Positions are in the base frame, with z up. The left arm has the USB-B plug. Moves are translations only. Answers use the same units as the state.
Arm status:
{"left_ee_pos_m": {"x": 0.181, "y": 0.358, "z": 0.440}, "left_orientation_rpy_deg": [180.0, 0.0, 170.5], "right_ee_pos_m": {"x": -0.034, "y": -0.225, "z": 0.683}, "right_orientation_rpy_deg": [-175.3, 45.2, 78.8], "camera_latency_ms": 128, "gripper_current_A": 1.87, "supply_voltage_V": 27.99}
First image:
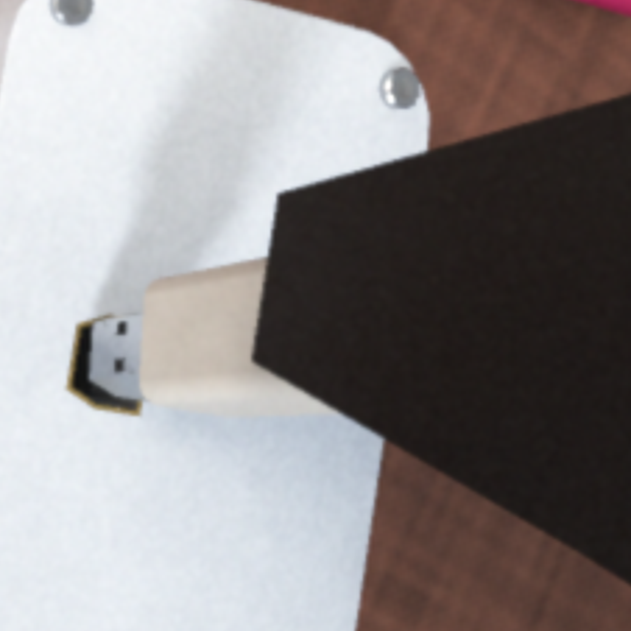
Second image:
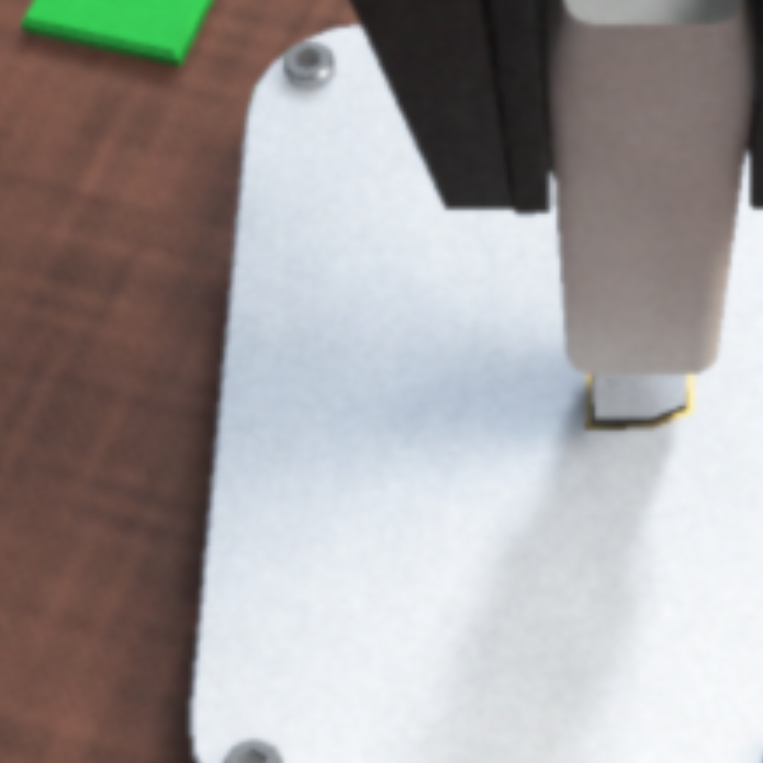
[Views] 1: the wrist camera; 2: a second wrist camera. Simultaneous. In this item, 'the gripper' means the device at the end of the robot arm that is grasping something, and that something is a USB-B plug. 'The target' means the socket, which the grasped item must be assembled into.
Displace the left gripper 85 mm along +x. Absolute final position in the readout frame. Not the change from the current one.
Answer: {"x": 0.266, "y": 0.358, "z": 0.440}
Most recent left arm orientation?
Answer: [180.0, 0.0, 170.5]
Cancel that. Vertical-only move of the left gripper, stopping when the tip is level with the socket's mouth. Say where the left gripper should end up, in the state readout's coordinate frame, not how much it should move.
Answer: {"x": 0.181, "y": 0.358, "z": 0.438}
